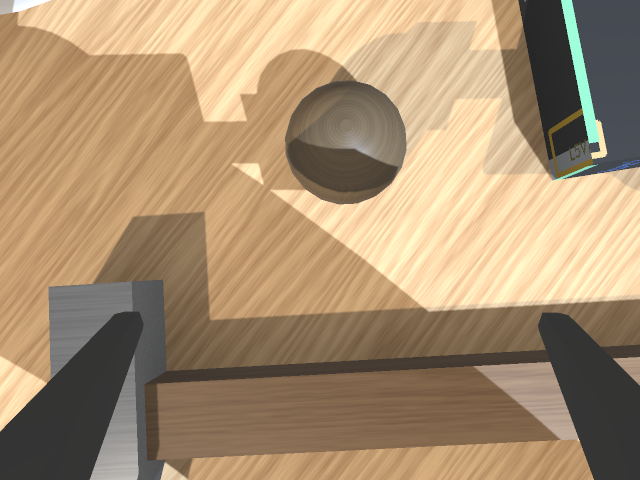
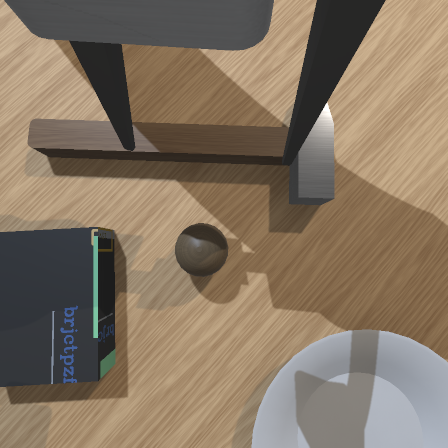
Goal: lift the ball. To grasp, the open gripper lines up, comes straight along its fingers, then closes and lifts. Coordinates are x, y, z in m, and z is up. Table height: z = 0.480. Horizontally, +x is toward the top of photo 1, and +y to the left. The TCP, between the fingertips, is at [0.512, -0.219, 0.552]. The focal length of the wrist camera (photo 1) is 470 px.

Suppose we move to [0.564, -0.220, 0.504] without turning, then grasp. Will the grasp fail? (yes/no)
no

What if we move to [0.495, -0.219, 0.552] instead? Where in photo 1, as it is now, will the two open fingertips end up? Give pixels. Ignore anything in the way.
[139, 403] and [542, 407]

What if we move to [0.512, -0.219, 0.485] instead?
[222, 298] and [455, 298]

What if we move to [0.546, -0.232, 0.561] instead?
[194, 140] and [626, 135]
